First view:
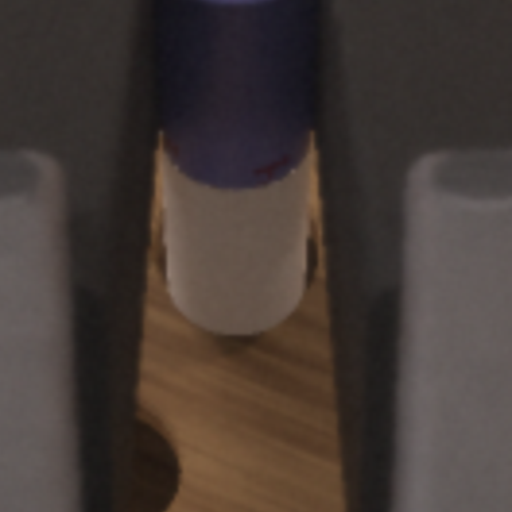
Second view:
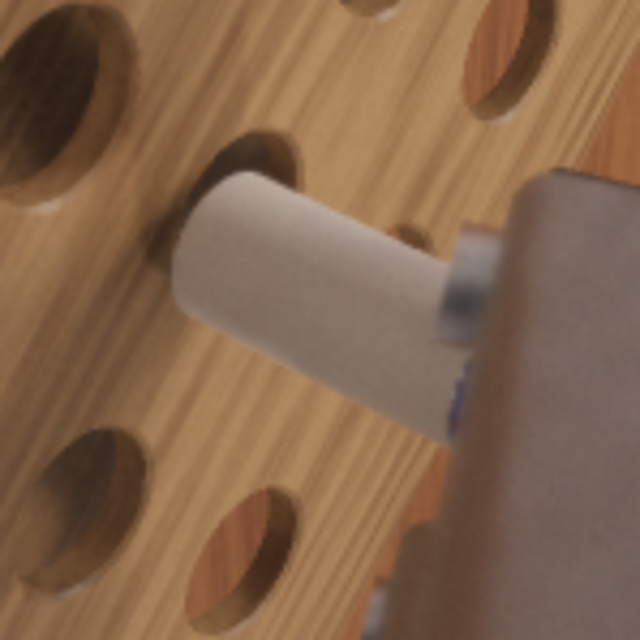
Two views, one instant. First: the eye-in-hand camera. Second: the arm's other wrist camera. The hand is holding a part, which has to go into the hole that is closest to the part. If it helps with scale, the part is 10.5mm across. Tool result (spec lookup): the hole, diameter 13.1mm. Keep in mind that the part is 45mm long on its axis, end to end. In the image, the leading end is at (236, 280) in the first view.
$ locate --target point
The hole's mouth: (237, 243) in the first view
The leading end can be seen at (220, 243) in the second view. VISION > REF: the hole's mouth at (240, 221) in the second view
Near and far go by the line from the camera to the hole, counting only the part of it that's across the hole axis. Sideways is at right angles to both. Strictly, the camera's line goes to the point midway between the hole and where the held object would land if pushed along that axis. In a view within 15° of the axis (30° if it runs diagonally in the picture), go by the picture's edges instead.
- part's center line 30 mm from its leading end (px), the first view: (236, 65)
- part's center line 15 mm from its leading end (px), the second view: (404, 335)
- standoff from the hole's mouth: 2.2 mm
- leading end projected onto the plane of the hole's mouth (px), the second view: (195, 230)
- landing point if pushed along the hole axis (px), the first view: (236, 293)
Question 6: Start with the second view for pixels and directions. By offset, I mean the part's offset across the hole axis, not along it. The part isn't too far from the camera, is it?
No, it isn't.
